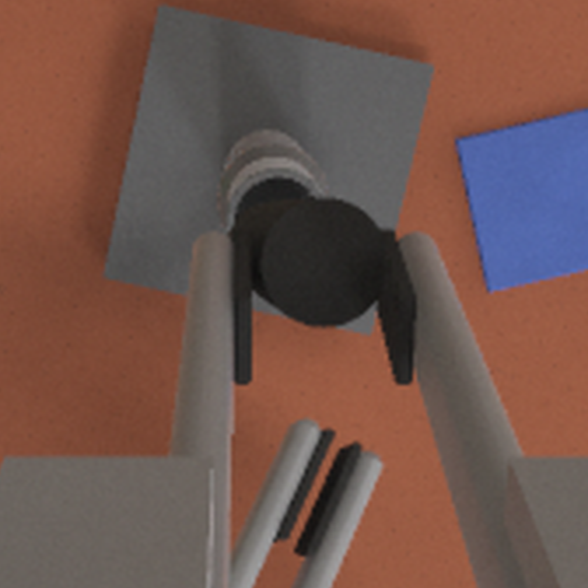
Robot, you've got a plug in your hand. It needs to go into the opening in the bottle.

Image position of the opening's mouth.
(278, 220)

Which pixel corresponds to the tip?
(271, 247)

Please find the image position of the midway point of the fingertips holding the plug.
(313, 267)

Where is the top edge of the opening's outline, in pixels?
(278, 177)

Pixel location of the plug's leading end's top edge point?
(270, 202)

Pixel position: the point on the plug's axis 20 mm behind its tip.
(301, 256)

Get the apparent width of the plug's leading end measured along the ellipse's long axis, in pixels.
91

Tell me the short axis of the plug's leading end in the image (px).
88

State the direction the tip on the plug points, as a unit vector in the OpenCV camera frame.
[-0.17, -0.04, 0.98]

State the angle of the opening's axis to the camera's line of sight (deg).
7

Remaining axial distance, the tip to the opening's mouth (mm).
Can't tell exactly from nearly end-on: roughly 29 to 51 mm. A side view would help.

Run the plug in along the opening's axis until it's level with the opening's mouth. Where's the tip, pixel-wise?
(266, 218)

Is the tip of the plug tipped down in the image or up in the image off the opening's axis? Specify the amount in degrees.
4° down

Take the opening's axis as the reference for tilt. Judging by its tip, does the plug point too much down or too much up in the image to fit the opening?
down

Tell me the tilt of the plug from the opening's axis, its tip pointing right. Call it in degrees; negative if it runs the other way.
-10

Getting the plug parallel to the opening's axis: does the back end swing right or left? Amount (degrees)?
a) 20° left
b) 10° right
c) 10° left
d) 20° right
c
